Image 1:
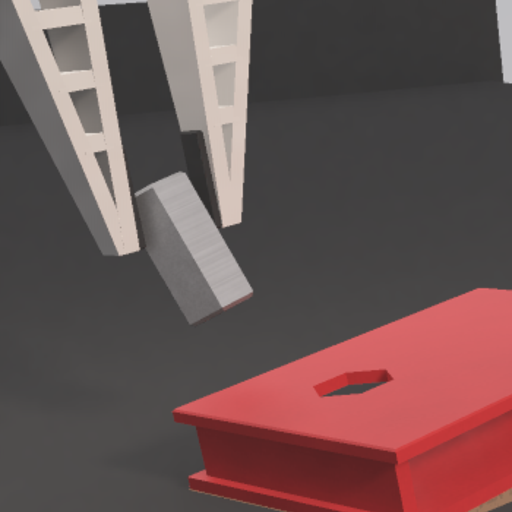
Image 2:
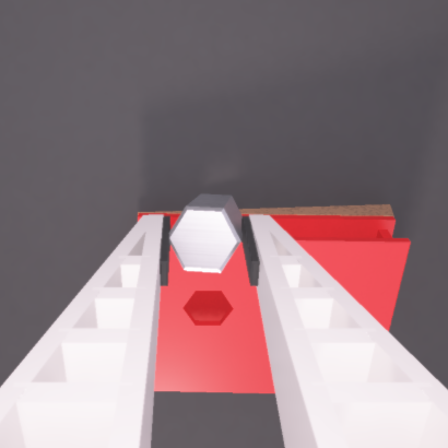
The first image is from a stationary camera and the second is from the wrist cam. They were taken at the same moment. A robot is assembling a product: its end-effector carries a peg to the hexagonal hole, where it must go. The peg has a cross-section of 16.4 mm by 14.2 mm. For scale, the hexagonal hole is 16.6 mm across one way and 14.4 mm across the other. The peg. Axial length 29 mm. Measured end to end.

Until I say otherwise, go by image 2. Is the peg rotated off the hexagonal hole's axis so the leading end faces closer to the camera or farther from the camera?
Farther

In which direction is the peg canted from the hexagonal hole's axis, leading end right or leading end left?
Right

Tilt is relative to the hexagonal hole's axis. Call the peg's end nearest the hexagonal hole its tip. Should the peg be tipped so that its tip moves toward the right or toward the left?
Its tip should move toward the left.

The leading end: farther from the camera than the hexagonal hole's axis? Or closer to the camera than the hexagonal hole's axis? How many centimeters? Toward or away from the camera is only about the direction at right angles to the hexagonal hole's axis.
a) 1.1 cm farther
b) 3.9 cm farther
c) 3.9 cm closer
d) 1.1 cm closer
c
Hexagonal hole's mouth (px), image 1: (353, 382)
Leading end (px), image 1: (223, 311)
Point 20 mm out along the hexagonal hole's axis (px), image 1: (333, 283)
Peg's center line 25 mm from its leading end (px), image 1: (161, 204)
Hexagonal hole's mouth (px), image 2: (208, 308)
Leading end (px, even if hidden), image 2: (215, 220)
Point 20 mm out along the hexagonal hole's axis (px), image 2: (208, 352)
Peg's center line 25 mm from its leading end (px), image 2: (205, 236)
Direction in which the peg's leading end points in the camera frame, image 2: [0.15, -0.14, 0.98]
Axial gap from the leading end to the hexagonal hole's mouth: 1.1 cm
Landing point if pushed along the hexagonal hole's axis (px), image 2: (214, 201)
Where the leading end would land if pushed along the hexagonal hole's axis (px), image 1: (234, 363)

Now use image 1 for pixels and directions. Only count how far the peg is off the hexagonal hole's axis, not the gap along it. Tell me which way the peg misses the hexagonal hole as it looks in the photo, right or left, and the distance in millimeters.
Left, 22 millimeters

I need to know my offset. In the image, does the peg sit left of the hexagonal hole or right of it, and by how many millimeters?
Left of it, 22 mm
